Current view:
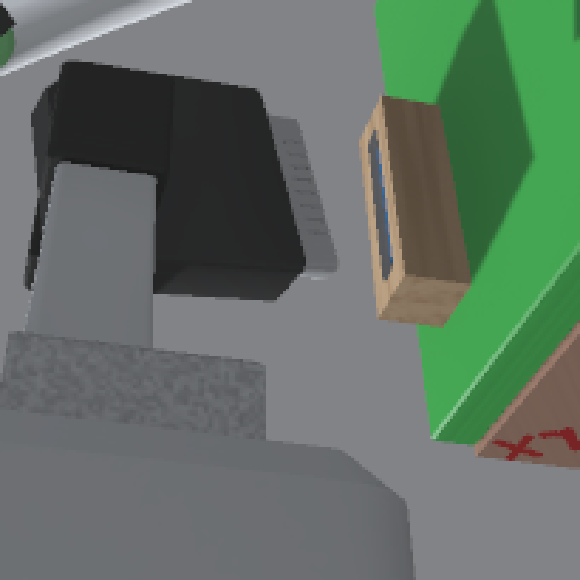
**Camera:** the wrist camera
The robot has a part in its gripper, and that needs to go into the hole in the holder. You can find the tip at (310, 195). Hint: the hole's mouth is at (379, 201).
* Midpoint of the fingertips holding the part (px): (102, 141)
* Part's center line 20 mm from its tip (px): (190, 181)
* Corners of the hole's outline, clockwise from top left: (376, 125), (393, 267), (383, 285), (367, 143)
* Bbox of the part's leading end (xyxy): [284, 116, 340, 281]
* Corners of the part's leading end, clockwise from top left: (297, 116), (340, 266), (325, 281), (284, 131)
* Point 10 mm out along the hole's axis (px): (316, 192)
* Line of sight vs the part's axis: 57.7°
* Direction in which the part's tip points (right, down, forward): [0.88, 0.16, 0.44]
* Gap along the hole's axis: 11.3 mm
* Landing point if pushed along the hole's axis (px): (383, 206)
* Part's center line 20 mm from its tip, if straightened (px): (179, 175)

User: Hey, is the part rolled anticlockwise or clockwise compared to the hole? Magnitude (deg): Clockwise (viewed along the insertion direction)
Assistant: Clockwise, 1.9°

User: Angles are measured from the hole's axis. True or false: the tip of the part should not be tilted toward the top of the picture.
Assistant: True

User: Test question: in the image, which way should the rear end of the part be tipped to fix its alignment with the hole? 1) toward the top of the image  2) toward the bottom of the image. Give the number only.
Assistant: 1

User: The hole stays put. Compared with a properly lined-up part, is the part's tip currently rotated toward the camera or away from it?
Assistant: The tip is rotated 18.2° away from the camera.

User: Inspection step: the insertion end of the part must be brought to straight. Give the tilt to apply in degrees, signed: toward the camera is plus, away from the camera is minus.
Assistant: 18.2°

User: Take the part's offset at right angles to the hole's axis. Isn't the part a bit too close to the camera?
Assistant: Yes

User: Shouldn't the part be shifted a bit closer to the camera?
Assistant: No
